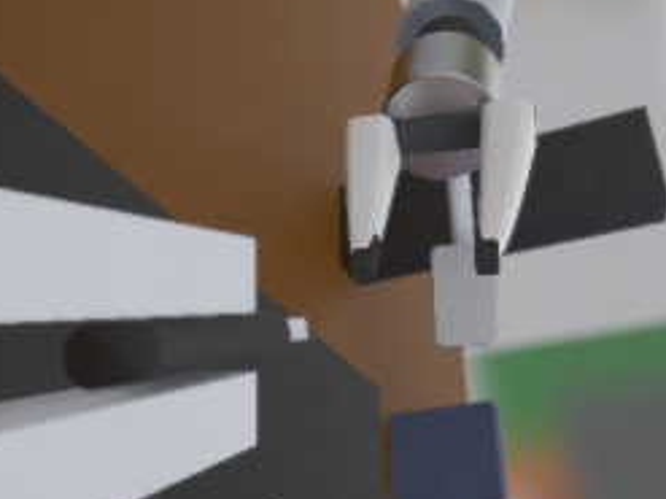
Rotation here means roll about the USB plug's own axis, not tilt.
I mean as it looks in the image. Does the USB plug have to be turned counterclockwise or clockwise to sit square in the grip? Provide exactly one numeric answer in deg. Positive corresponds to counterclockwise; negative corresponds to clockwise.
-11.0

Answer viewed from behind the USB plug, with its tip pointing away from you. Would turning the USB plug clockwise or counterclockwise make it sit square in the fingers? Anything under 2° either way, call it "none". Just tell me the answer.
clockwise
